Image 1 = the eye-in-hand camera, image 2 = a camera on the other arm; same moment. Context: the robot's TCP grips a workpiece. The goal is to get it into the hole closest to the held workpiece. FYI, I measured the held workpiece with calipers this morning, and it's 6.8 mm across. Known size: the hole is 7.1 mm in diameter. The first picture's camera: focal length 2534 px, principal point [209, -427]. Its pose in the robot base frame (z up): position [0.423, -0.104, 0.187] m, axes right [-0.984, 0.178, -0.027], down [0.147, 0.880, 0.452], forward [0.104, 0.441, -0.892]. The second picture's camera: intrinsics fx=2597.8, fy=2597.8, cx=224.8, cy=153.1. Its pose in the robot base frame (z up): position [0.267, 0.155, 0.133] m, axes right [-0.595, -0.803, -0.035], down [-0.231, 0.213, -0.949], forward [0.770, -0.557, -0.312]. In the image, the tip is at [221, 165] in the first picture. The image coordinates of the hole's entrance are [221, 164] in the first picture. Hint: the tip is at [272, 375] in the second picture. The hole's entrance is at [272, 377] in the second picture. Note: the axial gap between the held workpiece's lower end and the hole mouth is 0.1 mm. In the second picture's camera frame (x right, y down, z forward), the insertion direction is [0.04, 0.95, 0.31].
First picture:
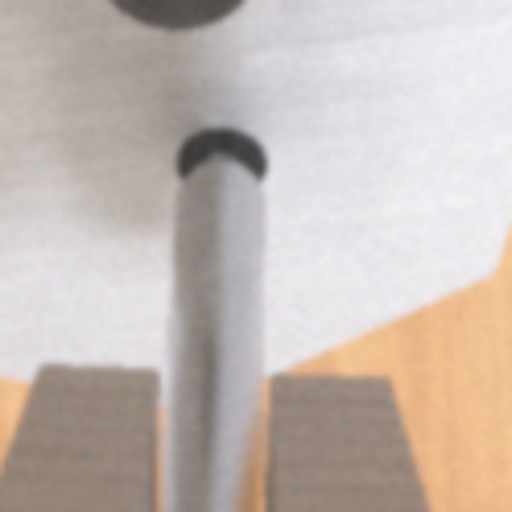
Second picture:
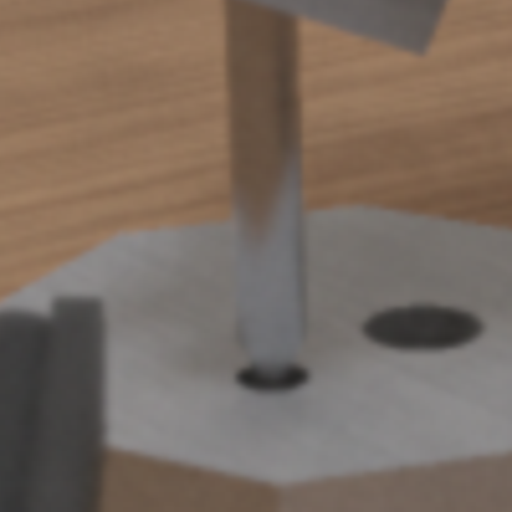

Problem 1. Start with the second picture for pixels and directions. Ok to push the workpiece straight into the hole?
Yes. It's lined up and straight, so push it straight in.
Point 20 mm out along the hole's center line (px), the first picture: [215, 356]
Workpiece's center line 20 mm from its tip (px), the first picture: [215, 358]
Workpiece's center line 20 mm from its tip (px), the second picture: [266, 175]
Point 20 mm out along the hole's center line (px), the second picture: [266, 176]
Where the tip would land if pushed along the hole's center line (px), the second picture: [272, 377]
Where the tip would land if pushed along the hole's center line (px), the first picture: [221, 164]
